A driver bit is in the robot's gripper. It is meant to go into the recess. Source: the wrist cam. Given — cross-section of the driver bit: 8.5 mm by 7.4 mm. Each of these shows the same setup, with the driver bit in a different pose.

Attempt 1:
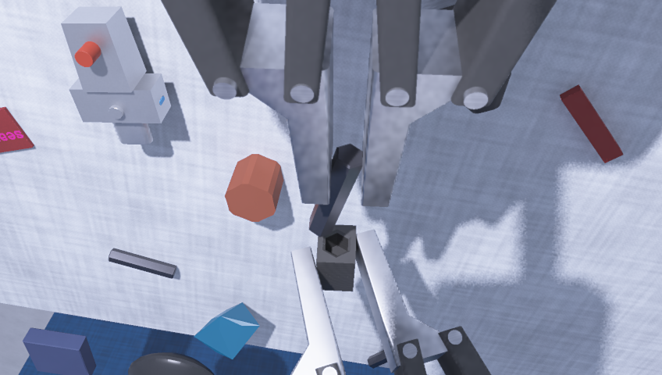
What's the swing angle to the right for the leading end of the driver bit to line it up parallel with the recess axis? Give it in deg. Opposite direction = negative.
12.6

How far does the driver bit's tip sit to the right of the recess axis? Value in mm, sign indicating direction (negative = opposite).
-5

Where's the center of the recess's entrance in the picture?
(336, 243)

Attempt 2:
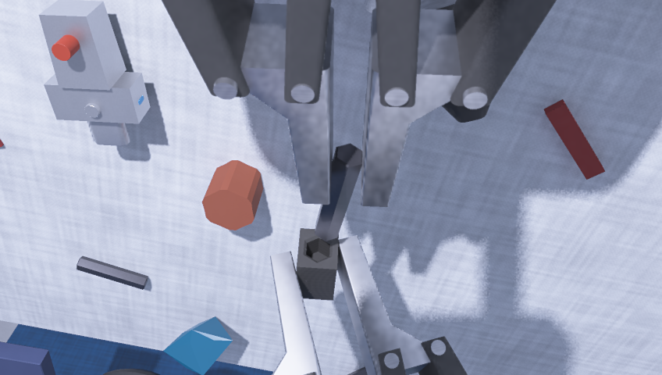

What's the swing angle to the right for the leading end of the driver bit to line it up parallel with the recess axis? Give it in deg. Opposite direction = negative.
6.4

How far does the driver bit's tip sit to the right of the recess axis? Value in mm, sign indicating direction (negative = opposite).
2

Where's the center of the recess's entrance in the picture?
(318, 248)

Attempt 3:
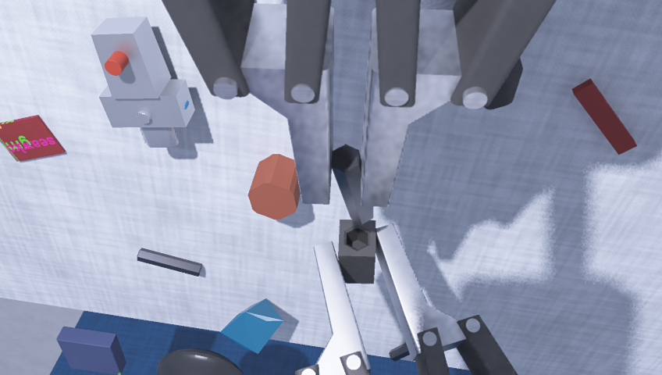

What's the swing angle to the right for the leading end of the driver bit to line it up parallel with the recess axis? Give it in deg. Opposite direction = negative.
-7.1

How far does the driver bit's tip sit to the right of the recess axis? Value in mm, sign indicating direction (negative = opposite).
2

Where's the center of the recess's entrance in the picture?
(357, 237)

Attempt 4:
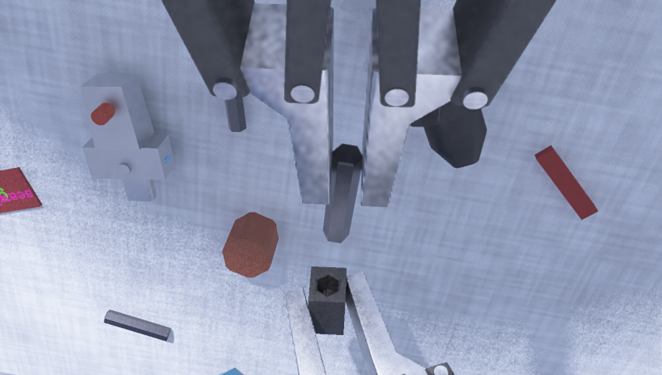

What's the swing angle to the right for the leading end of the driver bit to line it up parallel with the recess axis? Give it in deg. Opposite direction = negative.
3.8

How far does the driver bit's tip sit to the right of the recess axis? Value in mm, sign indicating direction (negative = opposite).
2

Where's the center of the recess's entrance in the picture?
(327, 283)

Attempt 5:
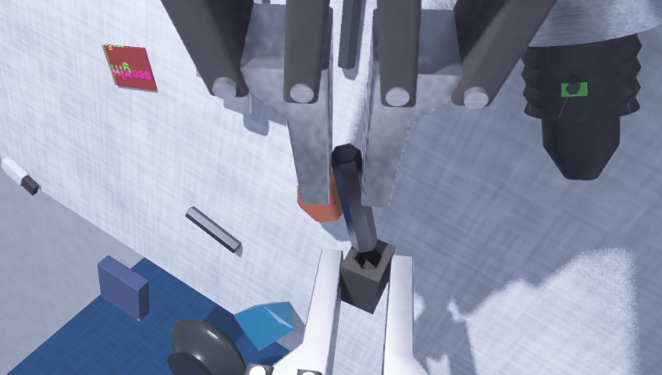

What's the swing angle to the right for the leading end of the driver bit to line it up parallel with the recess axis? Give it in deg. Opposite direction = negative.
-11.8

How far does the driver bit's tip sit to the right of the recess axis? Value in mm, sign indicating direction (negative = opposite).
-2

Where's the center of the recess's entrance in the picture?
(368, 256)

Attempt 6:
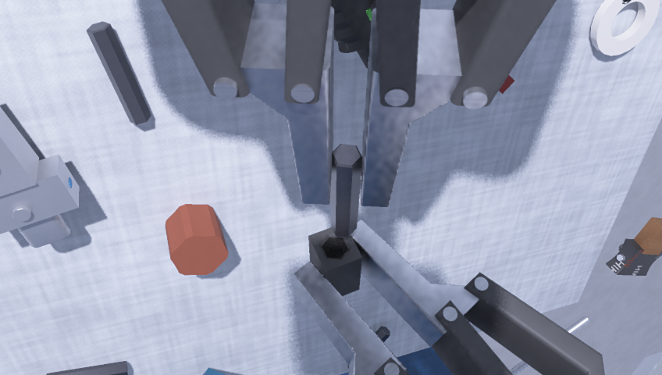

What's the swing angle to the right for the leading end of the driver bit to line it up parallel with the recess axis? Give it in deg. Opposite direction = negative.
0.0

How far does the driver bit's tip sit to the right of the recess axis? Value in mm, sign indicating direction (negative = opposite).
3

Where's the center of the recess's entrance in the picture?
(335, 246)

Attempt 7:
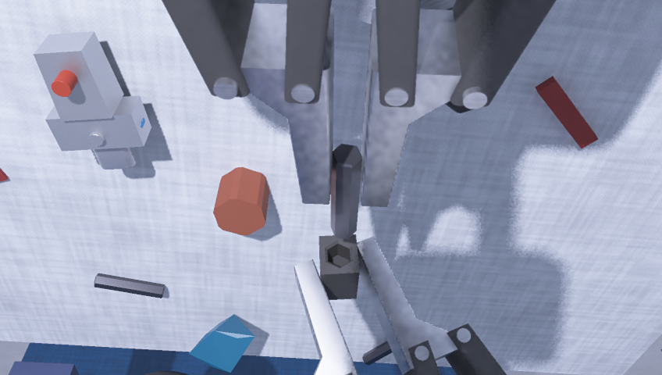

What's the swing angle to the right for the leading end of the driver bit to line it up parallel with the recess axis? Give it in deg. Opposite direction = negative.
-0.2

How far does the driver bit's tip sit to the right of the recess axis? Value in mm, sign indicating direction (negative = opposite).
1

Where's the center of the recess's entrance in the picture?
(338, 253)
